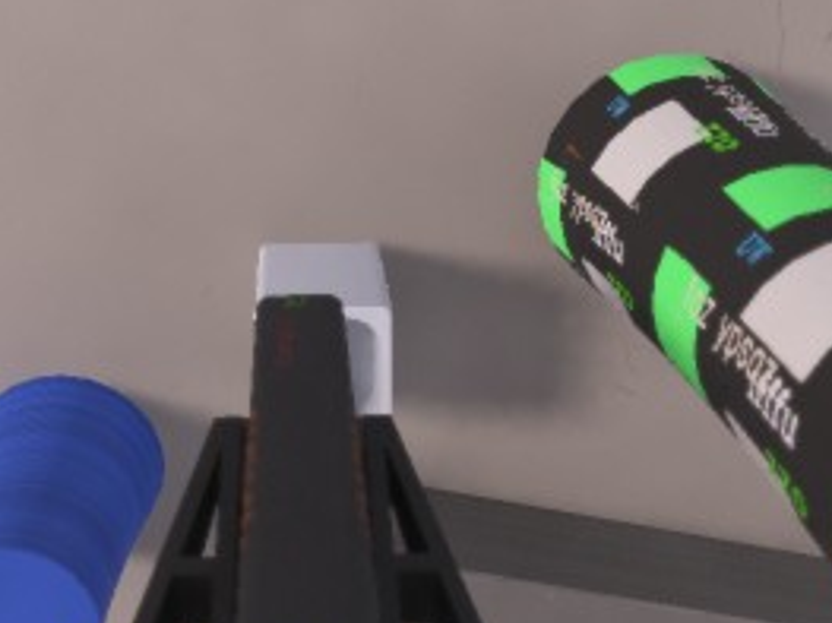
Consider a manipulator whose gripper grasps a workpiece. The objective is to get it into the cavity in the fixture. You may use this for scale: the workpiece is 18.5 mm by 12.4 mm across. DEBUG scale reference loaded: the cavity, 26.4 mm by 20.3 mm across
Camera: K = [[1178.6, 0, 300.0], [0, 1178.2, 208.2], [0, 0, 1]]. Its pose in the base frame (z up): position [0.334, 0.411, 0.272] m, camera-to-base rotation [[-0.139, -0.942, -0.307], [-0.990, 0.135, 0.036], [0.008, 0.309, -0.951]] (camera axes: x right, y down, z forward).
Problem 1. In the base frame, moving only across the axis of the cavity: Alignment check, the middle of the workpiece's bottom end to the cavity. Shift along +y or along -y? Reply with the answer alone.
-y
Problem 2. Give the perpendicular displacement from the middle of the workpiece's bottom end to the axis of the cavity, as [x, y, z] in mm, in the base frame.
[-23.5, -1.3, 0.0]
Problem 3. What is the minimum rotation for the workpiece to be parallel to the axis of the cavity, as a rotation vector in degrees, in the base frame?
[0, 0, 0]
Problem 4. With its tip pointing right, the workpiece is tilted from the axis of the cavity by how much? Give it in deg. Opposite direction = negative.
-0.2
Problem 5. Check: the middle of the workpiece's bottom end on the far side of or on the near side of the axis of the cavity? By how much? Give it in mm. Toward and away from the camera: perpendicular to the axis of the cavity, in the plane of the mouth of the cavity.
23 mm to the near side
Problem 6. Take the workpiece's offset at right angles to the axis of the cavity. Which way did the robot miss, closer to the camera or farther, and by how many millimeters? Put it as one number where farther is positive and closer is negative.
-23 mm
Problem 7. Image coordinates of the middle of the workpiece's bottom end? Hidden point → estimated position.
[300, 353]
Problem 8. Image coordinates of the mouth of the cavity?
[324, 386]
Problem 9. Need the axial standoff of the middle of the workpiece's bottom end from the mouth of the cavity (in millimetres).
35
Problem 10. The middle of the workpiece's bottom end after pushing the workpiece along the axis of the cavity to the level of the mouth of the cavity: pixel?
[298, 265]
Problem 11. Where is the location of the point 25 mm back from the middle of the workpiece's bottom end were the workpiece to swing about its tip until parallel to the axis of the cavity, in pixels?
[302, 439]
